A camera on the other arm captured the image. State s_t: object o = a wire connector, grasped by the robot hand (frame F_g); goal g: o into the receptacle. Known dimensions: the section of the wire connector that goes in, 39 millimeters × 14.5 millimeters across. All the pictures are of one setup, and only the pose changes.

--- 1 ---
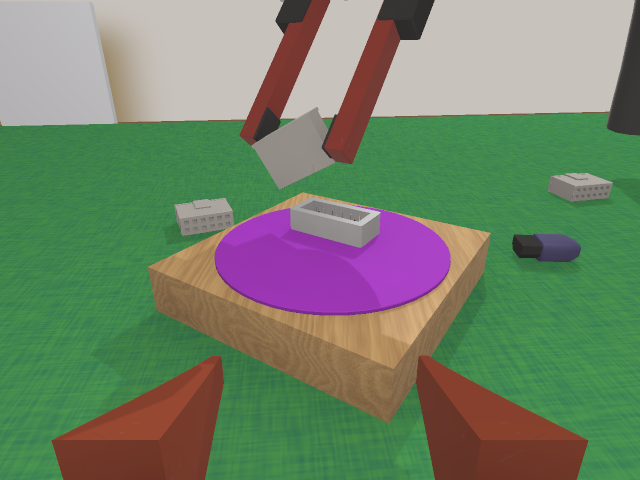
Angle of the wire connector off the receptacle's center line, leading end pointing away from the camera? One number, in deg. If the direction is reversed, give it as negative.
-5

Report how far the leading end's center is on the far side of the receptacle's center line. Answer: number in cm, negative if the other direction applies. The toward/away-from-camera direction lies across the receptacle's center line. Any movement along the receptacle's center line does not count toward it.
0.90

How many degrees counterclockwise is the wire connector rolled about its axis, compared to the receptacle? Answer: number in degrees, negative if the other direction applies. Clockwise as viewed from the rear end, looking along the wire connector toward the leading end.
15

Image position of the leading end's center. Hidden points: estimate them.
[310, 172]

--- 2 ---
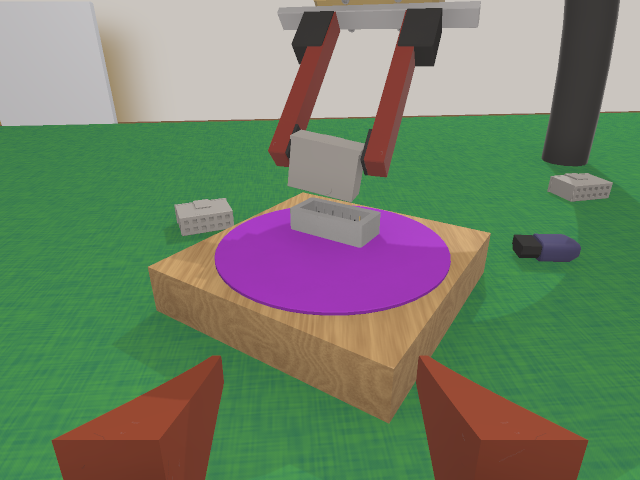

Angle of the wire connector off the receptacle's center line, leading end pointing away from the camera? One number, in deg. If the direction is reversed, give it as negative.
4

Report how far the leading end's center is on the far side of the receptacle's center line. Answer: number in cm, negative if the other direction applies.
0.45

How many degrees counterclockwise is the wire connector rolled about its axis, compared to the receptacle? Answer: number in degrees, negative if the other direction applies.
12

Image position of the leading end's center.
[323, 190]

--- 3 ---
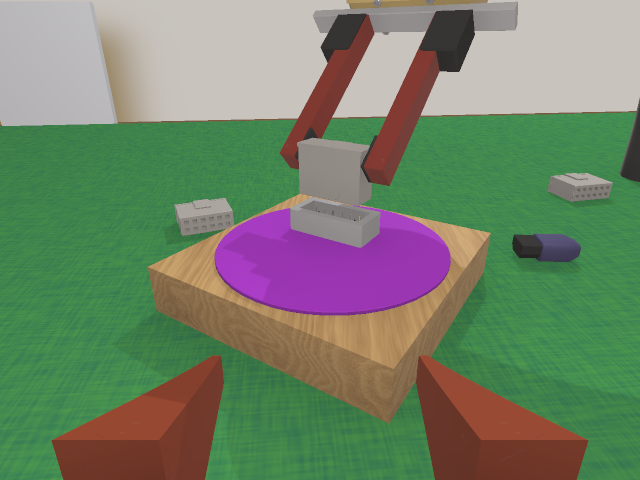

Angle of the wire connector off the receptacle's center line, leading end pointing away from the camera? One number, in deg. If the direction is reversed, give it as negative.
0

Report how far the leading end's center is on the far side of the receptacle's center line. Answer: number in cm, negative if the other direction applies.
0.00

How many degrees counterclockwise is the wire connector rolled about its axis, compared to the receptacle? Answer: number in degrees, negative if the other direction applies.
0

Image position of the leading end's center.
[334, 196]

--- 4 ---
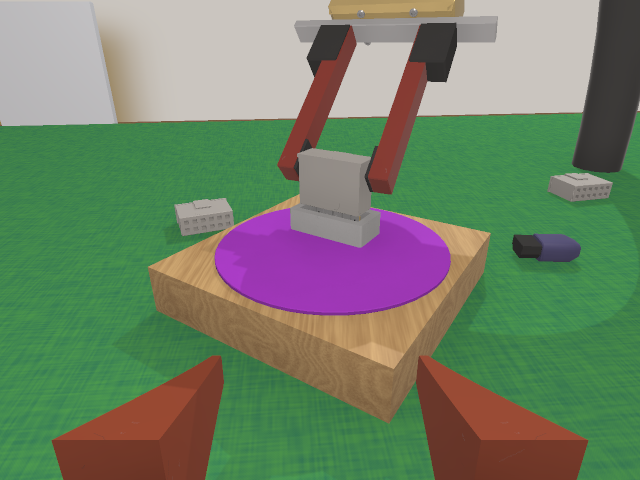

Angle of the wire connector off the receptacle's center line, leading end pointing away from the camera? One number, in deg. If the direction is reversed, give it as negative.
0

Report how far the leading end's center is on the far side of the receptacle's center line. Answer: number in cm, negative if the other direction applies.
0.00

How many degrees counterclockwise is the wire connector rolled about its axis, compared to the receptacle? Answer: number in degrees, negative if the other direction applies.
0

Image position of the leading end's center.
[334, 206]

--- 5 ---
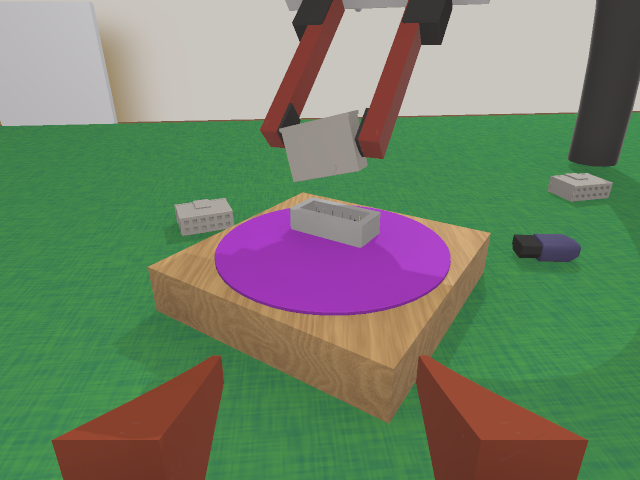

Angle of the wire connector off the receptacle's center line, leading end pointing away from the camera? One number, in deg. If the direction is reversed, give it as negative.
-9

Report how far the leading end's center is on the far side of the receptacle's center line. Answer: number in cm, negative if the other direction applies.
-0.45

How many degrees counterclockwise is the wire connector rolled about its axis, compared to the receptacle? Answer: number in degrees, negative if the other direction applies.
11

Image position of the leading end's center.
[330, 174]

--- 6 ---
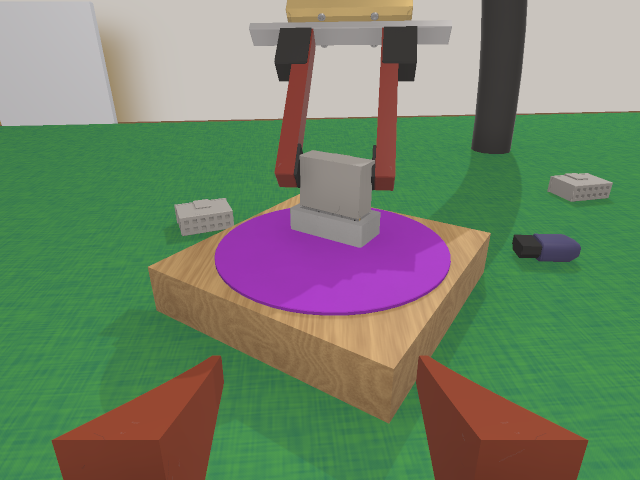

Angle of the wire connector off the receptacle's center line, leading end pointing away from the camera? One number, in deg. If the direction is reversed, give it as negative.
0

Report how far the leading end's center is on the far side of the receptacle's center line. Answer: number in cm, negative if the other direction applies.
0.00

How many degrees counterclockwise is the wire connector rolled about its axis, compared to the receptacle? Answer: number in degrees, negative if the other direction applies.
0

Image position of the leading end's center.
[334, 208]

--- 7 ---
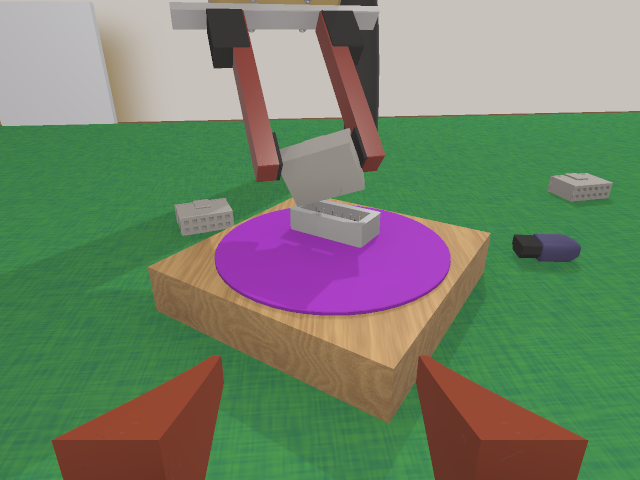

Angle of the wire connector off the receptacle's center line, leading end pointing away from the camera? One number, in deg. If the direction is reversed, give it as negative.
16

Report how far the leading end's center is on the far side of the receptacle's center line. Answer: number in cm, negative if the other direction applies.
-0.32

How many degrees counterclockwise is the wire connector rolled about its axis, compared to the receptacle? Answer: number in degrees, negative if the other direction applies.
27

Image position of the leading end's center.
[330, 190]

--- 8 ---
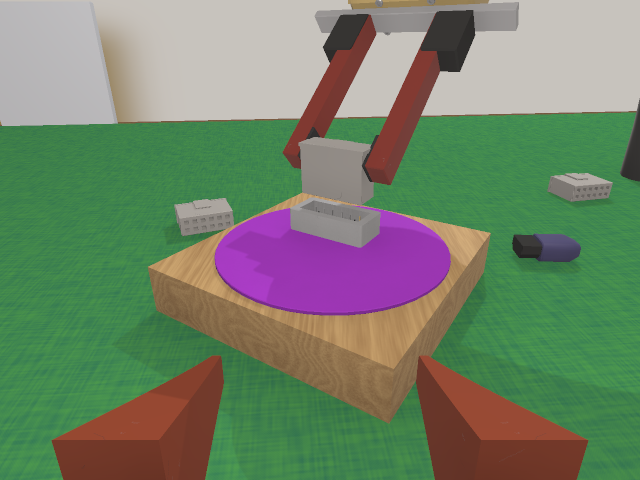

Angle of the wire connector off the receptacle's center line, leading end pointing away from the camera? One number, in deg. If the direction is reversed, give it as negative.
2

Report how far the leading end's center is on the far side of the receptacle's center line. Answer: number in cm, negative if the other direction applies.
0.21

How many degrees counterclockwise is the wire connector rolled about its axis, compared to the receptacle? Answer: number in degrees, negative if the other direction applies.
0

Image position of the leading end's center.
[337, 195]
